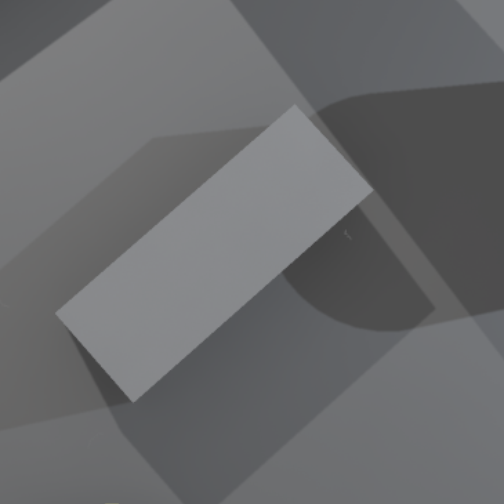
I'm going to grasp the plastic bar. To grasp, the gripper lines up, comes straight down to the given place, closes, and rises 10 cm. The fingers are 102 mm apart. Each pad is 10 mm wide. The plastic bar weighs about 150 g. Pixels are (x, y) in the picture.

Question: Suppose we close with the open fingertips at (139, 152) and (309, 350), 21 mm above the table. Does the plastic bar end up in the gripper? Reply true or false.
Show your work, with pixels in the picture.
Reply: Way in: clear.
The fingers overlap it by 8 mm from their tips.
Width at the pads: 44 mm
Once gripped, the pads press on it head-on.
Weight: about 150 g
Center of mass: (212, 256), 4 mm horizontally from the middle of where it's gripped
The pads can hold that.
Answer: true
